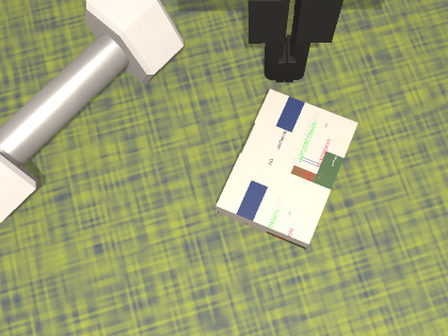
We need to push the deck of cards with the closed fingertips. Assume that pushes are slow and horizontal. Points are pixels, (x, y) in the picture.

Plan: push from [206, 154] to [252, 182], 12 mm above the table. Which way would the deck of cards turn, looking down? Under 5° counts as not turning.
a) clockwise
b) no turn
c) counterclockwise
c
